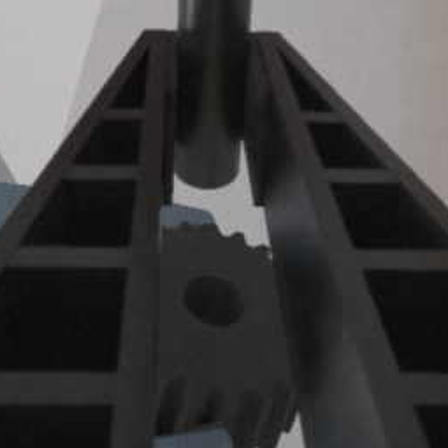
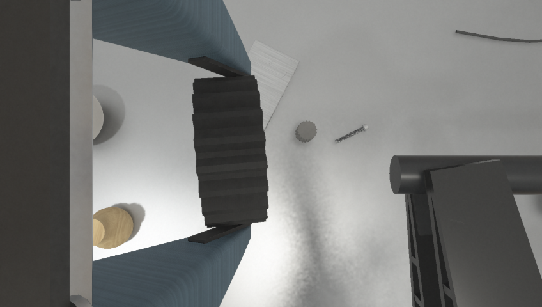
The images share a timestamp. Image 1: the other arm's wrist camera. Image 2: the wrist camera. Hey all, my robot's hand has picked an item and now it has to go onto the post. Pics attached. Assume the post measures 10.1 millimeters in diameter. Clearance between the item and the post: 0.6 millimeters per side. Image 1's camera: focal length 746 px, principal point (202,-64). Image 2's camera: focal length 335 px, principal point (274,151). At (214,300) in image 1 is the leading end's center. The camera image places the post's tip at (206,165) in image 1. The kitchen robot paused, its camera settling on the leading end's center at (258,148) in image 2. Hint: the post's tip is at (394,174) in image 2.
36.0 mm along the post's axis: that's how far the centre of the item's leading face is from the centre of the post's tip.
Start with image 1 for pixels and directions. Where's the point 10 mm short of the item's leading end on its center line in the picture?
(201,342)

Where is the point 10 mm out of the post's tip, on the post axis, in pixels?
(203,216)

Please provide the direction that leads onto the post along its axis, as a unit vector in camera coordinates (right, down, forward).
[0.04, -0.91, -0.40]

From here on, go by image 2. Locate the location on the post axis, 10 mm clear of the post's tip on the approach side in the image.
(356,174)

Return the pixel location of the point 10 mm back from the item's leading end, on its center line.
(222,151)

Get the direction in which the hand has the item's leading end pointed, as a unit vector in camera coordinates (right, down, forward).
[0.99, -0.08, 0.13]

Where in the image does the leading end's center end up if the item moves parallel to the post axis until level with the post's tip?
(391,148)

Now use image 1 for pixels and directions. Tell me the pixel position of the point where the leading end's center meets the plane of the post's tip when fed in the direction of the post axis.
(224,136)

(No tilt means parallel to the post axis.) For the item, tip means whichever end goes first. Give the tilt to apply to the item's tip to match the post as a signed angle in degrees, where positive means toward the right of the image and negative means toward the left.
-10°

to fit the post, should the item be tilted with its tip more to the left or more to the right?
left

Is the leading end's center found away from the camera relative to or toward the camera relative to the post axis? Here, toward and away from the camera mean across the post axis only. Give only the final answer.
Away

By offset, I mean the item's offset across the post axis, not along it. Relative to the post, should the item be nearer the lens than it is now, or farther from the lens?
Nearer

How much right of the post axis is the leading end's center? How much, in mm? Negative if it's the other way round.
2.5

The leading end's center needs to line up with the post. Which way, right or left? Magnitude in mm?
2.5 mm left

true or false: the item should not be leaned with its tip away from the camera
true

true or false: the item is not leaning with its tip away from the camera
false
